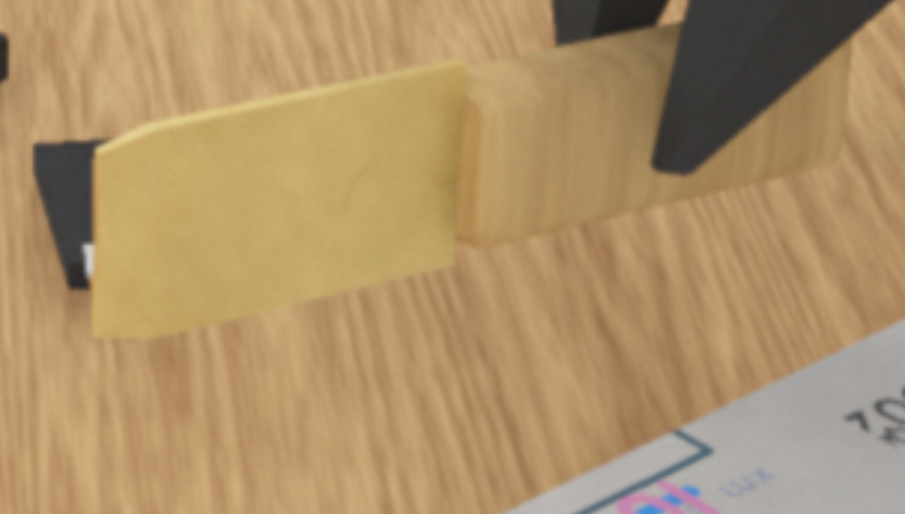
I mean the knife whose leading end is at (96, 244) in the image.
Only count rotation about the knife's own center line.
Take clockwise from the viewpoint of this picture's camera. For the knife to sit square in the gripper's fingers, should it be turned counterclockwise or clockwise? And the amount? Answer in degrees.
clockwise, 6°
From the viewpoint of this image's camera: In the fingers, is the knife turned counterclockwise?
yes
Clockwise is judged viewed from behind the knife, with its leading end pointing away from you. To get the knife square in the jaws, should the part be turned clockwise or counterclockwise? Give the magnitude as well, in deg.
counterclockwise, 6°
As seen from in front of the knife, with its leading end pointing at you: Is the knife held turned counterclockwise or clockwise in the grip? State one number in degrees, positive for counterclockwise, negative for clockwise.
6
